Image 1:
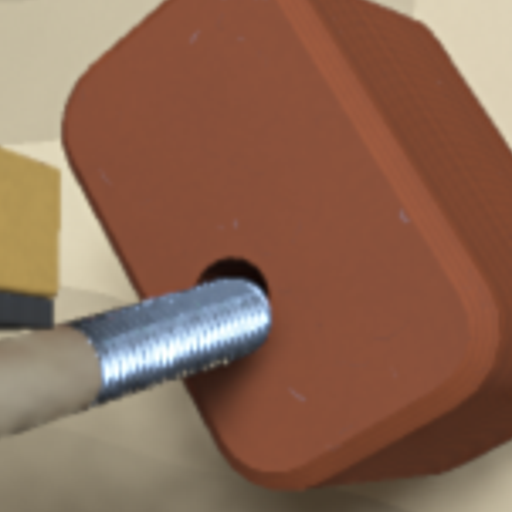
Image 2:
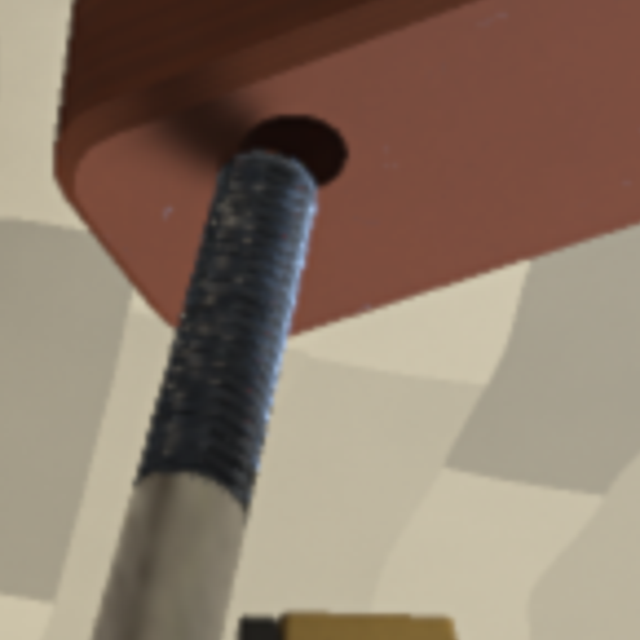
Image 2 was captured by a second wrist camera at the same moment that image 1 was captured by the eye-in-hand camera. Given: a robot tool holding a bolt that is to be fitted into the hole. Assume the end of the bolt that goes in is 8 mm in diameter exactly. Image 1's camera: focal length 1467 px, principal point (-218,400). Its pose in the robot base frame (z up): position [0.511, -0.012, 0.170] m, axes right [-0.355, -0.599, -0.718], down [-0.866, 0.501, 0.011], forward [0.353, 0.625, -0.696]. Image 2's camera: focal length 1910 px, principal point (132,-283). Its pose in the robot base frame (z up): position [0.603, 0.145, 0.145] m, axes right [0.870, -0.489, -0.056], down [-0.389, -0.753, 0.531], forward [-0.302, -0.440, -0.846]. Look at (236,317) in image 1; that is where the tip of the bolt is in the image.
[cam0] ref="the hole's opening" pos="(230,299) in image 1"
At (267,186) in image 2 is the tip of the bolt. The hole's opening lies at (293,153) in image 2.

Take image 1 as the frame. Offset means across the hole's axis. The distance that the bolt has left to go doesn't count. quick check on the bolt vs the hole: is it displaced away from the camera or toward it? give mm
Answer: toward the camera, 2 mm

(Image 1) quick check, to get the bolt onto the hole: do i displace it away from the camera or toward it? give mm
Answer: away from the camera, 2 mm

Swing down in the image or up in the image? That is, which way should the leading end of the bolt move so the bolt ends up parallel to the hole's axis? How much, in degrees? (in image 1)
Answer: down, 10.3°

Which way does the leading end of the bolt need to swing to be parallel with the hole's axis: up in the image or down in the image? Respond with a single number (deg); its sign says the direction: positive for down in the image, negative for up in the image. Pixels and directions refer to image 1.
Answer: +10.3

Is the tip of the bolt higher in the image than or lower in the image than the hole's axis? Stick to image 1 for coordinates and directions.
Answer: lower

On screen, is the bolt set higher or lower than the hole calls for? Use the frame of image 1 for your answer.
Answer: lower
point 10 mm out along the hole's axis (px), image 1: (176,295)
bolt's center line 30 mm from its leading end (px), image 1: (59,370)
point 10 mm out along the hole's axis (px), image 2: (295,252)
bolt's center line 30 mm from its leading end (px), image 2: (186,517)
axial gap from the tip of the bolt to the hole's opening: 2 mm
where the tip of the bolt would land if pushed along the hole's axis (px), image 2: (267,168)
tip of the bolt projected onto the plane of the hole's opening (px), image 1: (246,317)
